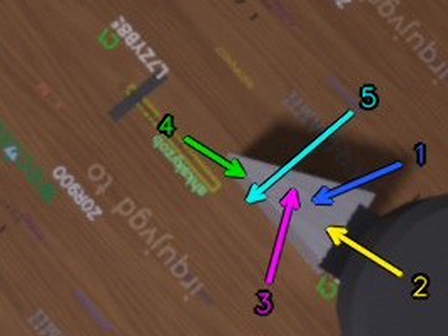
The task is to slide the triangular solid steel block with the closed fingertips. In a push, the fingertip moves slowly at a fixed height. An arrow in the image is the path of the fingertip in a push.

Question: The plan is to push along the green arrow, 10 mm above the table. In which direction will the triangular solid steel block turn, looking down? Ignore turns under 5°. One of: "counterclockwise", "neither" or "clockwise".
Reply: neither
